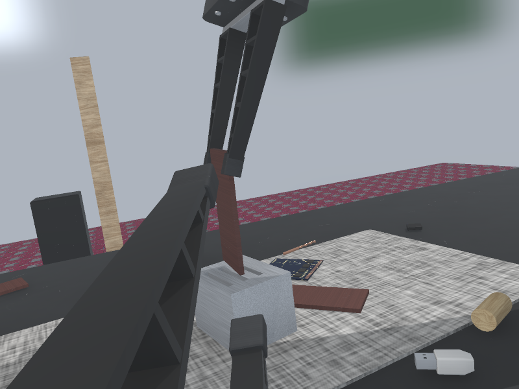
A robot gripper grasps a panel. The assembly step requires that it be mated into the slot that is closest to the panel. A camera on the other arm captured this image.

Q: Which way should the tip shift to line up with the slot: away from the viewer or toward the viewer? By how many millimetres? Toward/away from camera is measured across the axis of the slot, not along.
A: Can't tell exactly from this view: probably between 12.0 mm toward and 1.0 mm toward. A closer look or another angle would help.

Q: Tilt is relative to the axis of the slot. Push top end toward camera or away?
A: away

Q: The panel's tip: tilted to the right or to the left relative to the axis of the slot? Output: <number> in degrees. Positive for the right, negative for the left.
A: -1

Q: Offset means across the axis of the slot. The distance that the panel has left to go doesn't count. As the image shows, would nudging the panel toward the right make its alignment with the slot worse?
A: Yes

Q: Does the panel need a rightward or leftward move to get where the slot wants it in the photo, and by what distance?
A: Leftward, 1.6 mm

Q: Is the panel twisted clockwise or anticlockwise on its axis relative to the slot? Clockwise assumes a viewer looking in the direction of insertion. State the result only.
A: clockwise

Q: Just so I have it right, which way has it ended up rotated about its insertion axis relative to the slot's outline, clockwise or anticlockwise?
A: Clockwise
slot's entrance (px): [232, 273]
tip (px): [233, 266]
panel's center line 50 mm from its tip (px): [226, 208]
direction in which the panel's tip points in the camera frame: [0.10, 0.97, 0.20]
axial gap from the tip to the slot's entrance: 4.5 mm
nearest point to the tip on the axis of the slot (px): [231, 268]
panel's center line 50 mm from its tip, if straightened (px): [225, 207]
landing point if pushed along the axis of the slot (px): [233, 272]
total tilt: 3°
